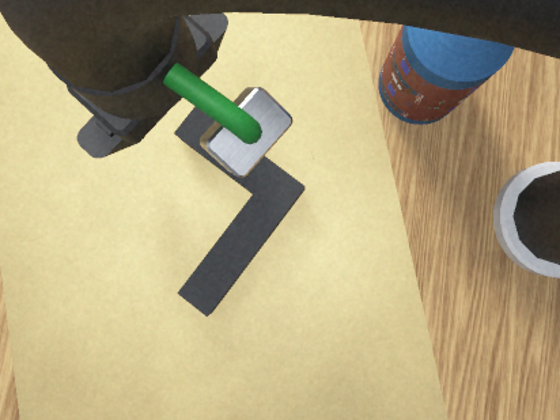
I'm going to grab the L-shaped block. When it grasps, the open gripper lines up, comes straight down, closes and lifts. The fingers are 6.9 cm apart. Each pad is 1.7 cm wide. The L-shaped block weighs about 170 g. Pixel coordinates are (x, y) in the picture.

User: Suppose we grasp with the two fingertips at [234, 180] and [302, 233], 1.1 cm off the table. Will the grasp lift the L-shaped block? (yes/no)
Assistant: no
